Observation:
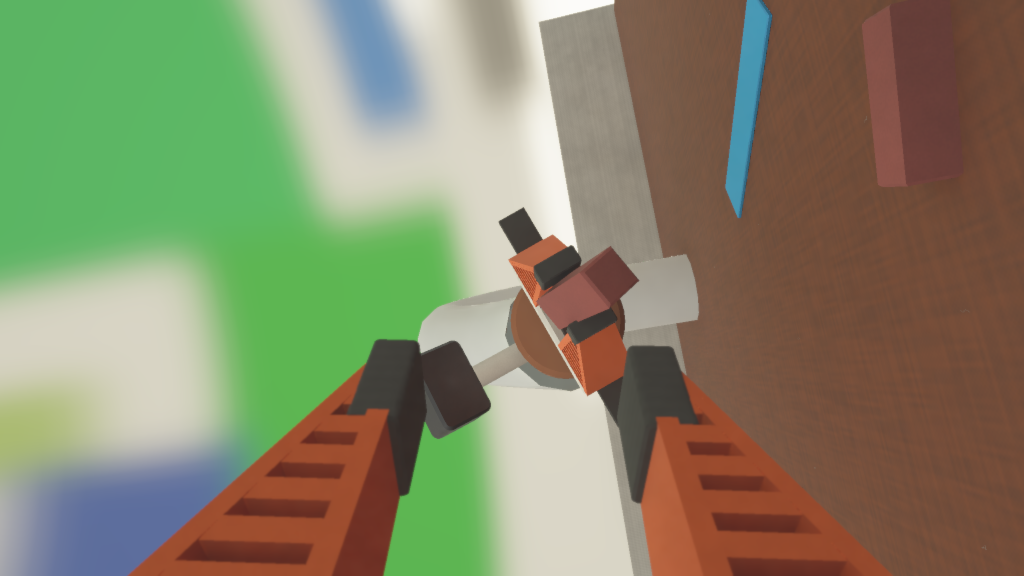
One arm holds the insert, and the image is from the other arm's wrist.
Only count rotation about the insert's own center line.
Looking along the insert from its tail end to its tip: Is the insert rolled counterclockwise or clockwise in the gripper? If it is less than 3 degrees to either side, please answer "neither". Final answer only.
Clockwise
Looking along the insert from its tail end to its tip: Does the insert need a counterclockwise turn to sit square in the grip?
Yes
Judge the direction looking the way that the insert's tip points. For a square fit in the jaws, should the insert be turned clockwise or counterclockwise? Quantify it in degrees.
12.7 degrees counterclockwise
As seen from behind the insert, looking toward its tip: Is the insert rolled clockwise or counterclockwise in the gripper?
Clockwise
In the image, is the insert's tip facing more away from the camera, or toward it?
Toward
